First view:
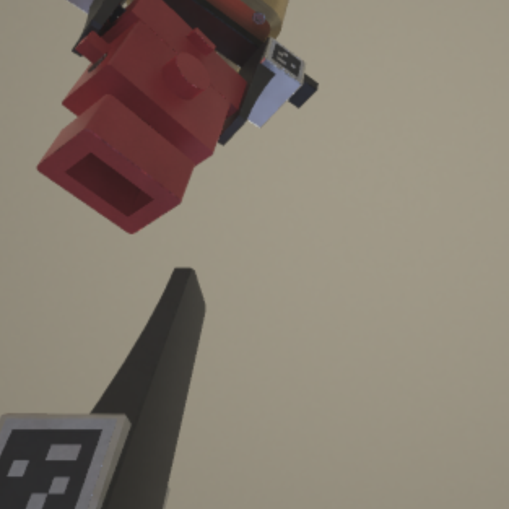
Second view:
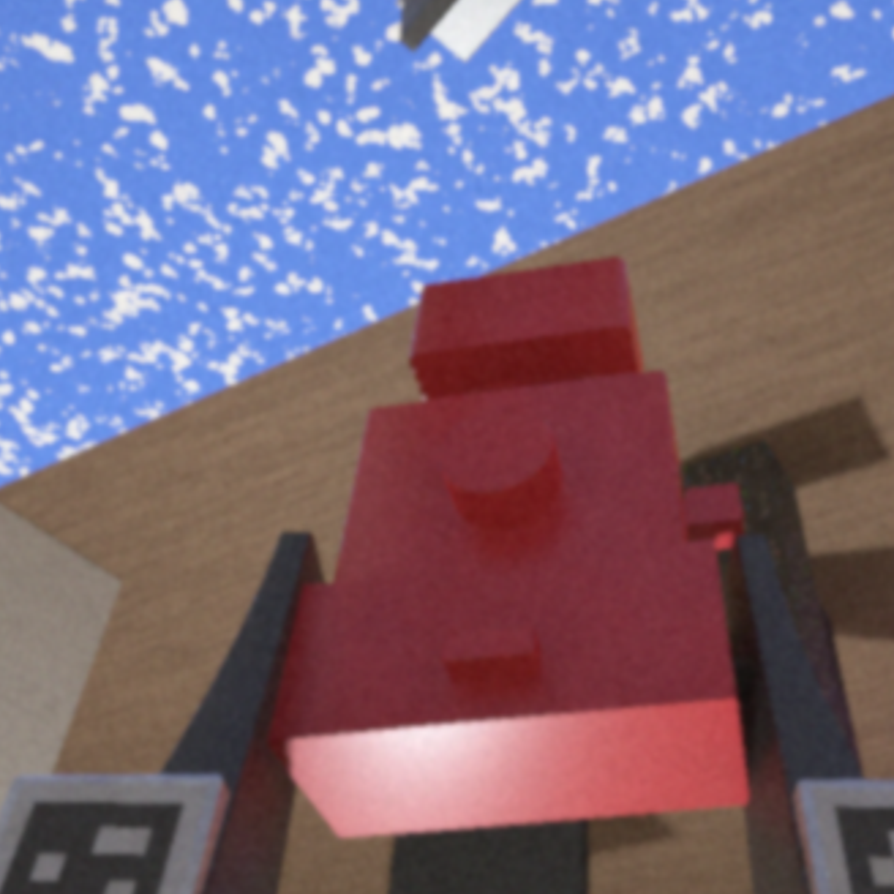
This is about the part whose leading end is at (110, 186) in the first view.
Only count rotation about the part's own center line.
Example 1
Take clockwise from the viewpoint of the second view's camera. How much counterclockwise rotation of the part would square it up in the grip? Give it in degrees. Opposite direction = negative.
-11
